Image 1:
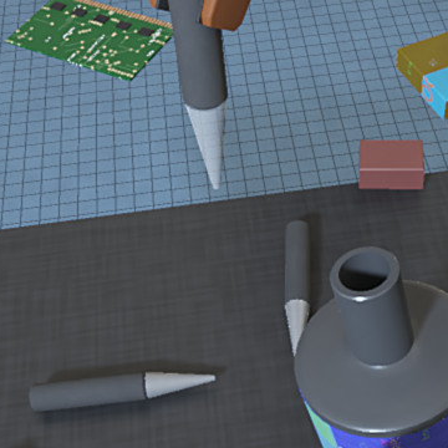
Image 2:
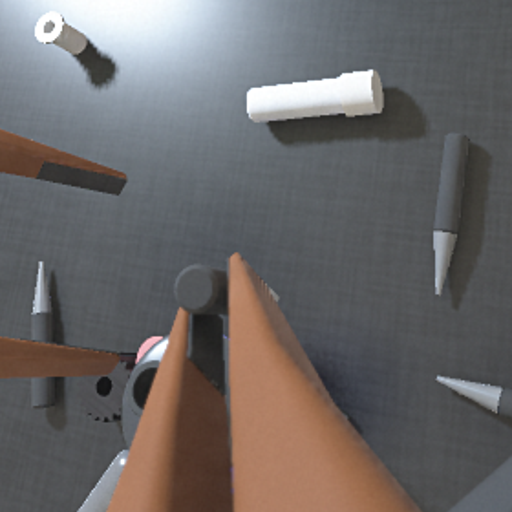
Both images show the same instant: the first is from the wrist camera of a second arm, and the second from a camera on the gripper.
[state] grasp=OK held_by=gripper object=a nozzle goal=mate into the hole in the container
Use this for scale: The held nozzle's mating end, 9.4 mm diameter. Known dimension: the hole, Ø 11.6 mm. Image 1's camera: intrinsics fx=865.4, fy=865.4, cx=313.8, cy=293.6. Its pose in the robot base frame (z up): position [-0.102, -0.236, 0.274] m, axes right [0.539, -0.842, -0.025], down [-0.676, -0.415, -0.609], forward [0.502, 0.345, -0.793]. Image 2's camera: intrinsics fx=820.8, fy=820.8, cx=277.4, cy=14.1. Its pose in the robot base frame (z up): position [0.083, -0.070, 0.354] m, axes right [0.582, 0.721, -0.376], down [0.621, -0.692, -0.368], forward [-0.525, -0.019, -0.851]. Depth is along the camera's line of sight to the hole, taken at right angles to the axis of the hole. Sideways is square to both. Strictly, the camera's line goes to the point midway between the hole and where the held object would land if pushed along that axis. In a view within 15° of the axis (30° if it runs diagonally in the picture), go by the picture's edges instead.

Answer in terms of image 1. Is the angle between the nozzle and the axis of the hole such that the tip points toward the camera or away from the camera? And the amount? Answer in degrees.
Toward, 2°

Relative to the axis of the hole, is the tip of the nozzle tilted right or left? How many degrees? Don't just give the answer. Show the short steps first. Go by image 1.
Tip at [216, 186]
30 mm back along its center line: [203, 78]
If it were straight, that would be at [176, 87]
The difference has a component of 28.0 px right
At about 4.55 px/mm, that's 28.0 / 4.55 = 6.2 mm
Its tail end leans asin(6.2 / 30) = 12° that way, so its tip points left
Answer: Left, 12°

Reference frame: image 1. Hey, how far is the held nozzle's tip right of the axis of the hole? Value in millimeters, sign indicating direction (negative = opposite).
-26.0

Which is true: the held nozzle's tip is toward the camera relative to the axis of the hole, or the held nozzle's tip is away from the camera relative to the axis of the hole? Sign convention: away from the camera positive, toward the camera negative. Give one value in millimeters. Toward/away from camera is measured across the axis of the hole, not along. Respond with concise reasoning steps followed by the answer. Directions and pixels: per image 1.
Image 1: tip at [216, 186], hole at [364, 271]
Image 2: tip at [275, 298], hole at [151, 388]
Let g be the gap along the axis, d the offset away from image 1's camera, and s the offset to the right in image 1
s ≈ -26.0 mm
In image 1 it looks 29.2 mm out along the axis: 0.67 g + 0.73 d + 0.07 s = 29.2
In image 2 it looks -23.9 mm out along the axis: 0.42 g - 0.88 d - 0.21 s = -23.9
Solving: g = 6.5 mm, d = 36.5 mm
Answer: +36.5

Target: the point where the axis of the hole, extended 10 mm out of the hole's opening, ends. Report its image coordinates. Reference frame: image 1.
[356, 241]

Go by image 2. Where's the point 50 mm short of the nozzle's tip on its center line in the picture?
[219, 291]

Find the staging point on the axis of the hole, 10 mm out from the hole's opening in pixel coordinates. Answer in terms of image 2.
[137, 383]

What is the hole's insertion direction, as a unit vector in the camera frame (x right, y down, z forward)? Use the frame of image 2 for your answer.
[0.27, 0.53, 0.81]

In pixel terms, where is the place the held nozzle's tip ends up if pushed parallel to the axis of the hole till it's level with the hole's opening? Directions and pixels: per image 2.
[281, 303]

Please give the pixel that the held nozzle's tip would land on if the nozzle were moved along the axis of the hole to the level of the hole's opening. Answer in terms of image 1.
[224, 205]
